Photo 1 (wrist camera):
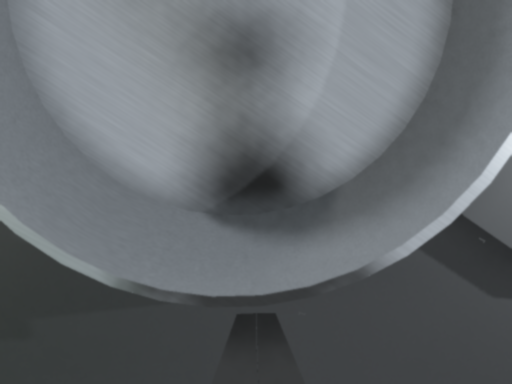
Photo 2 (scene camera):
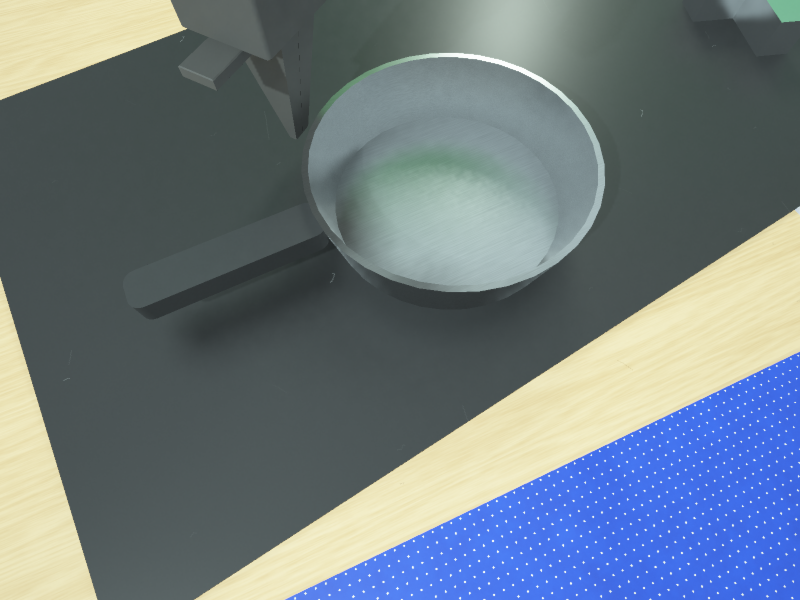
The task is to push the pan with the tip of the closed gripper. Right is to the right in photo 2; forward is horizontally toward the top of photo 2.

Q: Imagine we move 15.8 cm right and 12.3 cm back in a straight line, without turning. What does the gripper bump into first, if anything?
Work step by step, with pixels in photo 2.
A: Path of the gripper's tip: [299, 132] to [580, 309]
Height above the table: 1.6 cm to 1.6 cm
After 1.5 cm, a finger hits the pan at [328, 103].
Answer: The pan
